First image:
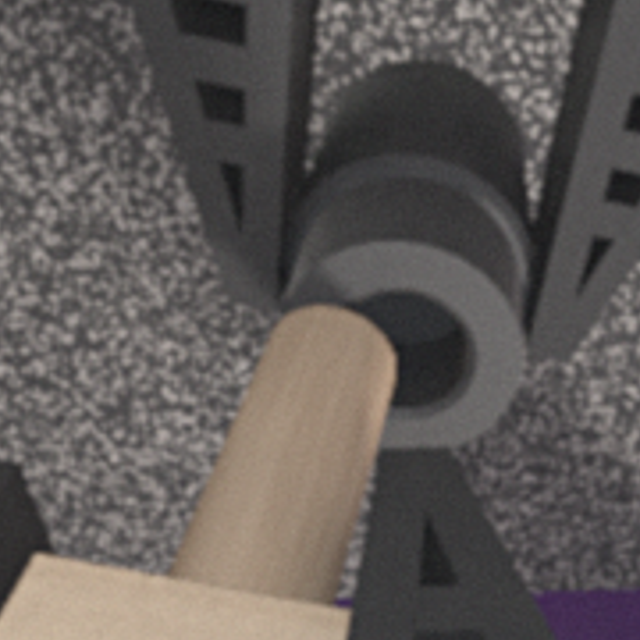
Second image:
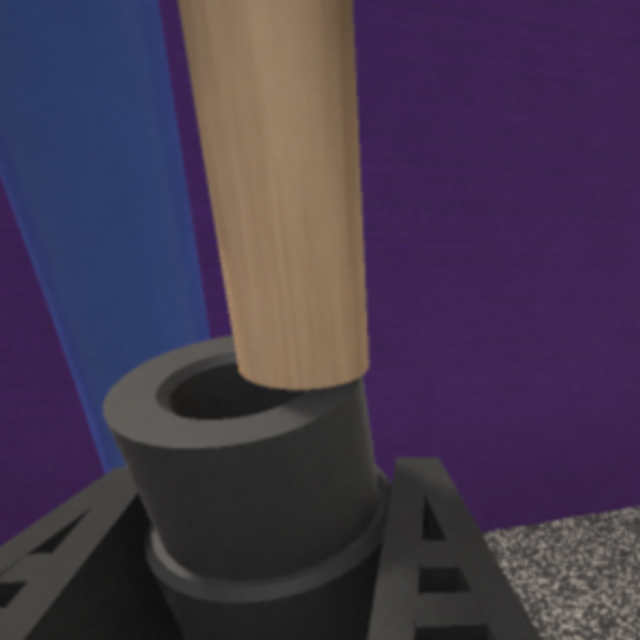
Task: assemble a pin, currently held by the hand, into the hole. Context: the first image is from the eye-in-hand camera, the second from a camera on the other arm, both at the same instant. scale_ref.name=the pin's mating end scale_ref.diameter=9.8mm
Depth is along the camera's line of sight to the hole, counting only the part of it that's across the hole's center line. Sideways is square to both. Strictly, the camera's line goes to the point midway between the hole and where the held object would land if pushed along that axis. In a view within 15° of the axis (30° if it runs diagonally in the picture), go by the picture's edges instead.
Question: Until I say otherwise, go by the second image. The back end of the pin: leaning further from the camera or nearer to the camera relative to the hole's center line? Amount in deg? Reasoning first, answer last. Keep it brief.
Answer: If it were straight, the pin would be seen about 66° from end-on
It's seen about 70° from end-on
Its back end leans 70 - 66 = 4° further from the camera, so its leading end points nearer to the camera
Final answer: 4 degrees further
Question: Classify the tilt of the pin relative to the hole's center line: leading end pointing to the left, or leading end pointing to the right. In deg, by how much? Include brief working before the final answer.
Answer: Leading end at (305, 365)
20 mm back along its center line: (272, 44)
If it were straight, that would be at (238, 42)
The difference has a component of 35.1 px to the right
At about 17.57 px/mm, that's 35.1 / 17.57 = 2.0 mm
Its back end leans asin(2.0 / 20) = 6° that way, so its leading end points to the left
Final answer: 6 degrees left
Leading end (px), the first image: (332, 361)
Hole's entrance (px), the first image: (401, 356)
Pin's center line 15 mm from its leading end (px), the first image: (287, 492)
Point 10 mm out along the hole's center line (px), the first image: (392, 429)
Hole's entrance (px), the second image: (237, 381)
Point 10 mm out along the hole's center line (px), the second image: (198, 245)
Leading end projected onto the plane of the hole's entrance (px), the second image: (307, 373)
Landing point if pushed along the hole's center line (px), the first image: (333, 356)
